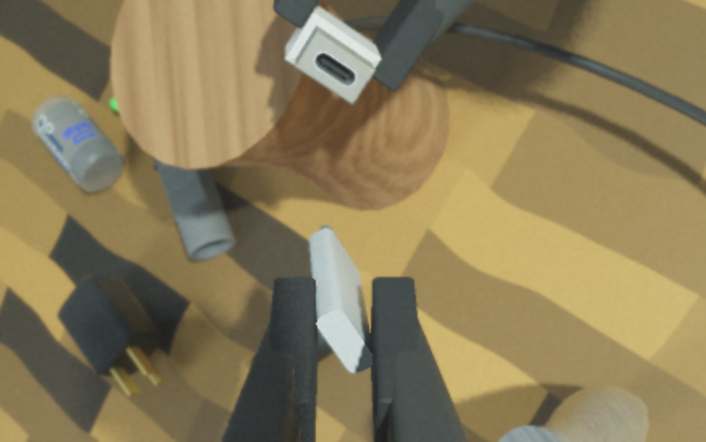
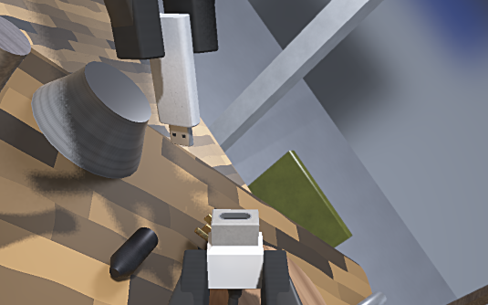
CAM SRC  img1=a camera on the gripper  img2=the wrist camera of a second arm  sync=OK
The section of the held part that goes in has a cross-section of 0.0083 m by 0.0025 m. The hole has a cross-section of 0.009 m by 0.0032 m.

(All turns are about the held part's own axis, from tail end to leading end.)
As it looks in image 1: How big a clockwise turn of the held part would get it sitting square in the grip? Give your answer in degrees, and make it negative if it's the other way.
29
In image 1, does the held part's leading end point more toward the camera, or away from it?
Away
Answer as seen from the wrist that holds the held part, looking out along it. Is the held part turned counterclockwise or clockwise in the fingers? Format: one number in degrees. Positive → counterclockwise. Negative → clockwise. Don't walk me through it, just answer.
29
